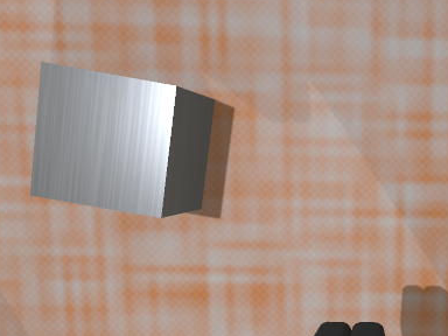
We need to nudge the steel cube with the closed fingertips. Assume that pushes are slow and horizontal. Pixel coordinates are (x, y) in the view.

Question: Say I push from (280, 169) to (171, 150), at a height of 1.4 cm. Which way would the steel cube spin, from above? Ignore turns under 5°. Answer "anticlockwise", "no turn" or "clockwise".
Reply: no turn
